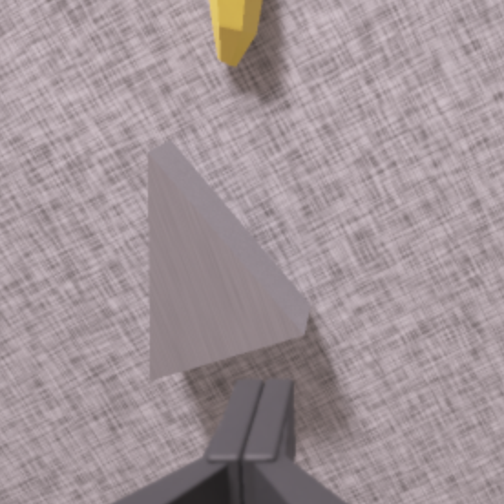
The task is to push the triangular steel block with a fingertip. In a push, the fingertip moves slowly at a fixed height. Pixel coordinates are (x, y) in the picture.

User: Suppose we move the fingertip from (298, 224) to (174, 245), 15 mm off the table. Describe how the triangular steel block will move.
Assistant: It slides, and turns counterclockwise by about 40° (seen from above).
